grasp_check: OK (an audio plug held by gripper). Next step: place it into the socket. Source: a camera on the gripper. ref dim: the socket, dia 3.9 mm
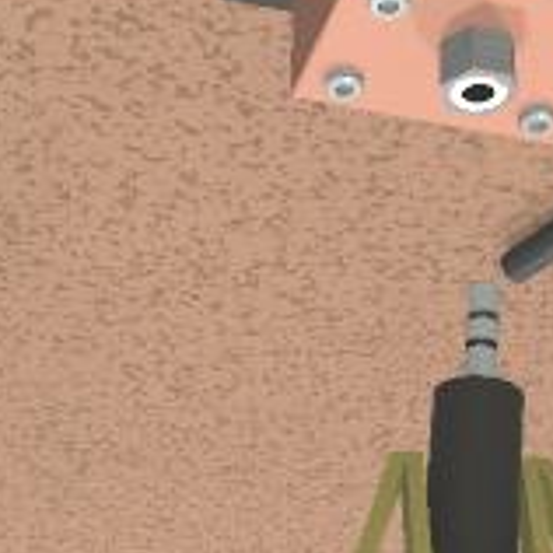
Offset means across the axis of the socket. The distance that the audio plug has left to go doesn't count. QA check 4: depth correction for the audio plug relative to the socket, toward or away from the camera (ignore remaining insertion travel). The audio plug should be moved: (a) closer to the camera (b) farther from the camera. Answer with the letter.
b
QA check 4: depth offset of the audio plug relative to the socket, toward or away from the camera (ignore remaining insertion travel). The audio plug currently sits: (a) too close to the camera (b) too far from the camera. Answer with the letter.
a
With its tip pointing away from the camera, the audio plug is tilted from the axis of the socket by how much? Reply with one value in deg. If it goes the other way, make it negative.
2.3
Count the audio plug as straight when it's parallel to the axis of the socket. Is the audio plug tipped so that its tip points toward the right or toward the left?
Its tip points toward the right.
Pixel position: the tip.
(485, 284)
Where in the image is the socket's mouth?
(478, 93)
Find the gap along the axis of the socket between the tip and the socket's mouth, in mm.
26.6 mm
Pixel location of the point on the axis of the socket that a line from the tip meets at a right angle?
(483, 289)
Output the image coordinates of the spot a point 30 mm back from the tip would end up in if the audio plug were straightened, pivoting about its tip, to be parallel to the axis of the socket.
(492, 537)
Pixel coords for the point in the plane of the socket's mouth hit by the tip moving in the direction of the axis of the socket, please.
(479, 87)
